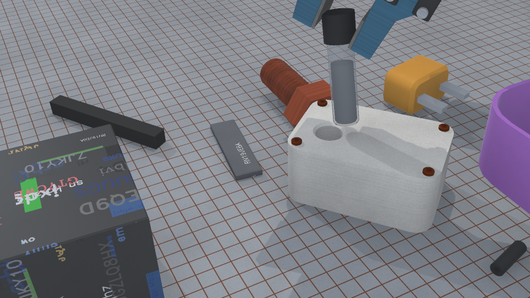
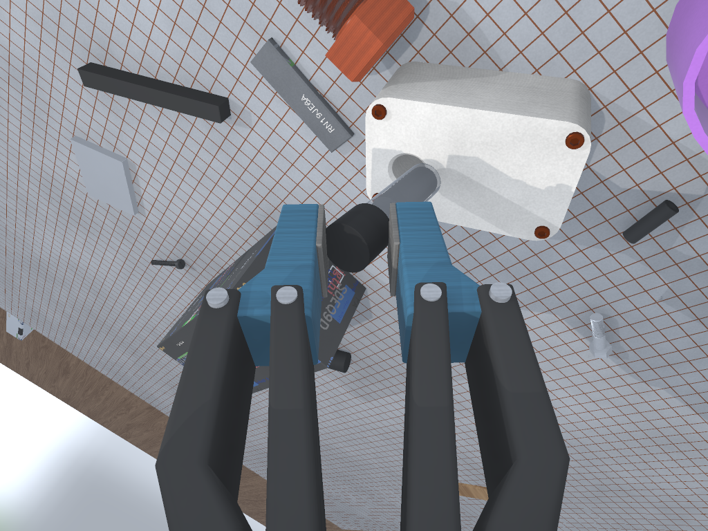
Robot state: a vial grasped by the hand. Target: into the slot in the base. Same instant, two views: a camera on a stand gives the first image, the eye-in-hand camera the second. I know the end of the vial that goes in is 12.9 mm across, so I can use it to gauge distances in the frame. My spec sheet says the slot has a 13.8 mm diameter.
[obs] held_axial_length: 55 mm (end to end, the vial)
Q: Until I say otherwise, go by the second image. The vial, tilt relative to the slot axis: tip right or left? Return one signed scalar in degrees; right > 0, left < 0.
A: +13

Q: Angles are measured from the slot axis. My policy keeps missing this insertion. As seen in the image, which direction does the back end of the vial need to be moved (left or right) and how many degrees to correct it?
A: Right, 13 degrees

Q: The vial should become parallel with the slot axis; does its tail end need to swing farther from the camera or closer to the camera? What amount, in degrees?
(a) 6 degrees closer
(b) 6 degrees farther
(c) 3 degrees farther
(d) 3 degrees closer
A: b

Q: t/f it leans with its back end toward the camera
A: true

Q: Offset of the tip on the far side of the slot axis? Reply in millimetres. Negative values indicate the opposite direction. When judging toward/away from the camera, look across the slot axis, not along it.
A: -4.7

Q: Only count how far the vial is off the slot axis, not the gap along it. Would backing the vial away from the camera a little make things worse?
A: No
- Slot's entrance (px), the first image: x=329, y=131
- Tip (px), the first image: x=346, y=121
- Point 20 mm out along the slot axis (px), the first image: x=330, y=97
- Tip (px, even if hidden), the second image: x=425, y=179
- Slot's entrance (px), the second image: x=408, y=172
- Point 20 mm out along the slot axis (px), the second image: x=392, y=202
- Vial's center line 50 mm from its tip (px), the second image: x=354, y=240
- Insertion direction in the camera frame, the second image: [0.35, -0.66, 0.66]
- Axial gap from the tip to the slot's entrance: 6.1 mm
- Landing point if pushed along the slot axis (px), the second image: x=429, y=170
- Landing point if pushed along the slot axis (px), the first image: x=345, y=131
